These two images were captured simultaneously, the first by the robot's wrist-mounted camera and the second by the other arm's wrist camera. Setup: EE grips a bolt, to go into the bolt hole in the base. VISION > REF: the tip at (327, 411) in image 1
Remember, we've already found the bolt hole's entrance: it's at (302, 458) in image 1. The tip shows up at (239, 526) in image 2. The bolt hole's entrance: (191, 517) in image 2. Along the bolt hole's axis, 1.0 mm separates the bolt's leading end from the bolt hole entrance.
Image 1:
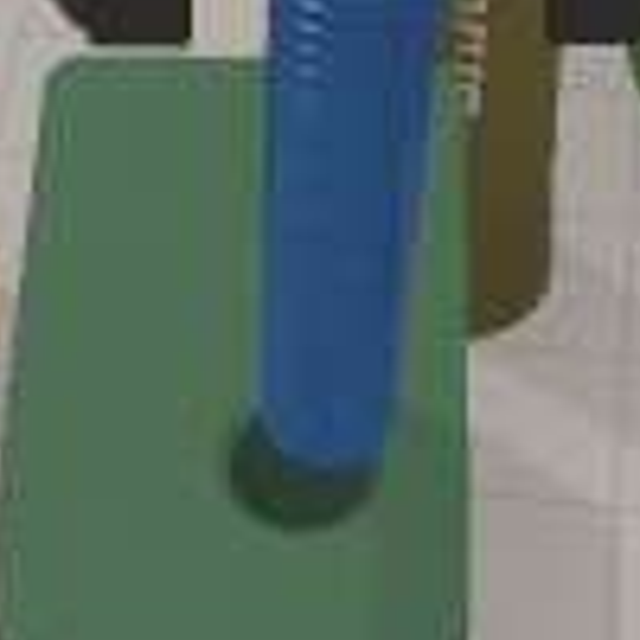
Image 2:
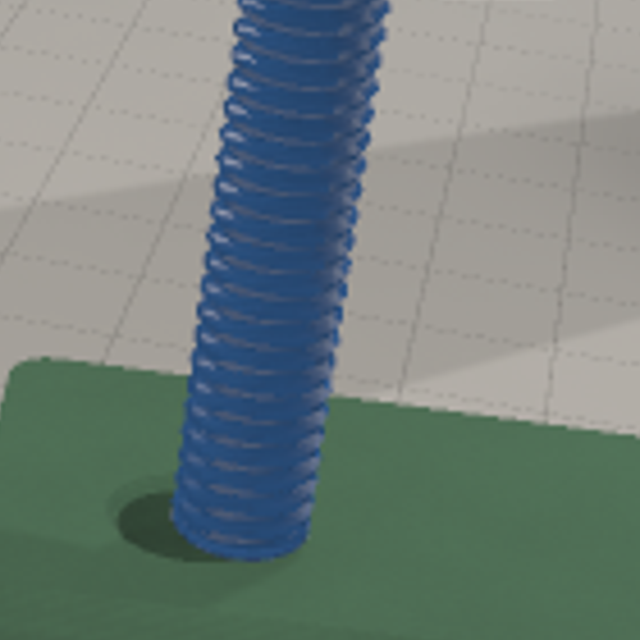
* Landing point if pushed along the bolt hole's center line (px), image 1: (327, 417)
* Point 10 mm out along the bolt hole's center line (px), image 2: (205, 413)
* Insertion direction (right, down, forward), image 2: [-0.11, 0.91, 0.40]
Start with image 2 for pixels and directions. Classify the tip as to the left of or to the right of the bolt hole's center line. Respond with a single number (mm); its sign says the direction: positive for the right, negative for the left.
4.1
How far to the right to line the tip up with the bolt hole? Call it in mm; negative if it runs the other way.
-4.1
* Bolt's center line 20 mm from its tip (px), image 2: (269, 316)
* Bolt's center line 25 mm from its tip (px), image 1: (337, 248)
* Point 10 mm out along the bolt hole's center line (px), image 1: (301, 398)
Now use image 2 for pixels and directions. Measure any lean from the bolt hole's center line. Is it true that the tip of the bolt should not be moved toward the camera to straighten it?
No
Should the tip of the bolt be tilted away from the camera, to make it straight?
No
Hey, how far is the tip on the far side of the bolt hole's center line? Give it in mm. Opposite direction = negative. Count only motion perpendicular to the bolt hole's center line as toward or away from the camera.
-2.0
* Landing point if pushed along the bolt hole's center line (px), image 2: (238, 536)
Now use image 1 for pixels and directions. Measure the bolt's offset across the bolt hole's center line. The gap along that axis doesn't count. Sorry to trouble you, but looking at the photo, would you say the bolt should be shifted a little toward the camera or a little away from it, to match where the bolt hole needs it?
toward
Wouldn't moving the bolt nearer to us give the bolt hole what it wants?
Yes
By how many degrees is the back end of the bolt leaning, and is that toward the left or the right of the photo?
2°, toward the right.
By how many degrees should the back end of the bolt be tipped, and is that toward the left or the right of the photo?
2°, toward the left.
